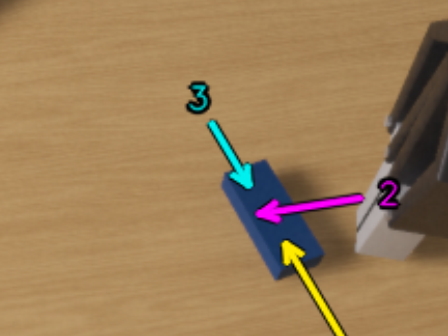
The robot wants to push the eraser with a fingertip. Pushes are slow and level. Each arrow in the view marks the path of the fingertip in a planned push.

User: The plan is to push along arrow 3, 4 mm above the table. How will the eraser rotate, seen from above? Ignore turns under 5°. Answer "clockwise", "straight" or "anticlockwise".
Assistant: straight
